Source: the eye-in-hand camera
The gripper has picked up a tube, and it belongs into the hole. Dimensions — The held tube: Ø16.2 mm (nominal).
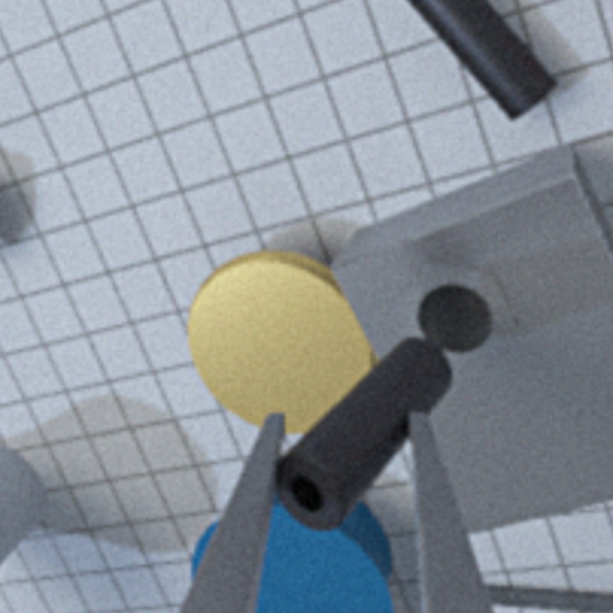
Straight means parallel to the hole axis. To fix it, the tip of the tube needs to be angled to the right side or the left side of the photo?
It needs to be angled to the left side.

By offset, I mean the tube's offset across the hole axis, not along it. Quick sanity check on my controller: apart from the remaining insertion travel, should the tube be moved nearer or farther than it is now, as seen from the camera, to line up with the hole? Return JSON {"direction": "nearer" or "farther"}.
{"direction": "nearer"}

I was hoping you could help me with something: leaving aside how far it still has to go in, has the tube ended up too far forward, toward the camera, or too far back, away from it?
back

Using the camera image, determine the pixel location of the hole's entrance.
(454, 319)

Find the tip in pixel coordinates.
(421, 368)

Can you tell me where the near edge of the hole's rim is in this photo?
(464, 286)

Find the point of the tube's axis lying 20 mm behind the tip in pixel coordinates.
(381, 412)

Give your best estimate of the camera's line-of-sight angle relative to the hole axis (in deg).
29.0

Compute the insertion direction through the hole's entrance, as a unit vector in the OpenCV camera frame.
[0.23, -0.28, 0.93]

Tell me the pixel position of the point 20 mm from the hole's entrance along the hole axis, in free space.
(444, 358)

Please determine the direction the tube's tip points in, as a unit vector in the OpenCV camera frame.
[0.49, -0.25, 0.83]

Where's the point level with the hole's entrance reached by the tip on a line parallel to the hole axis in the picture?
(436, 321)

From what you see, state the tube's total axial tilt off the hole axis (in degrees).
16.0
